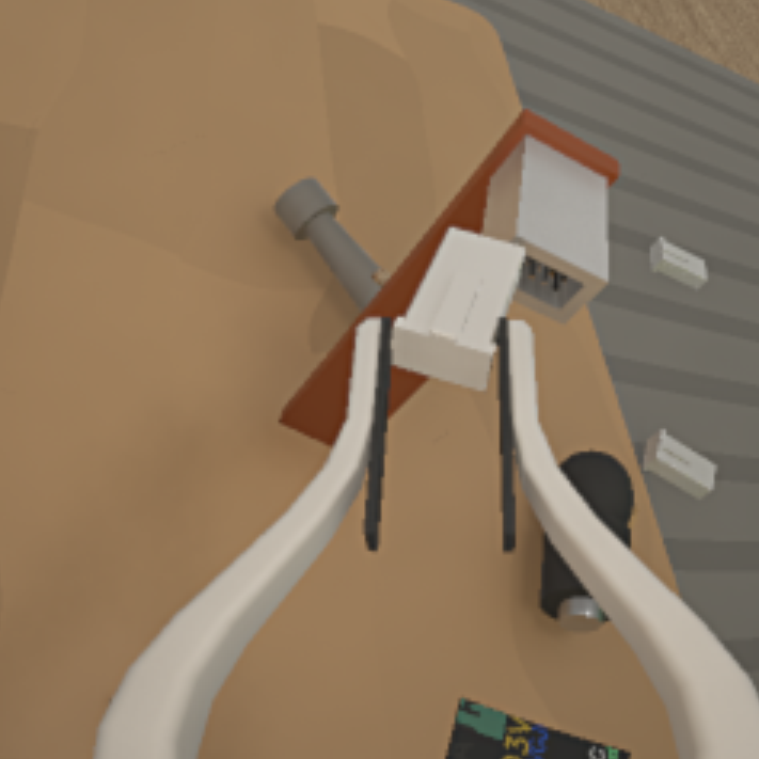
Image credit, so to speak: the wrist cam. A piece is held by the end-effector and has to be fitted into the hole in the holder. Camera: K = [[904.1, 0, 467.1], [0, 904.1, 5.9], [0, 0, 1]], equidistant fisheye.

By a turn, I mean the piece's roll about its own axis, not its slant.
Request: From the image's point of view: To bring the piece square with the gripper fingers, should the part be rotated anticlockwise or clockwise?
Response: Anticlockwise
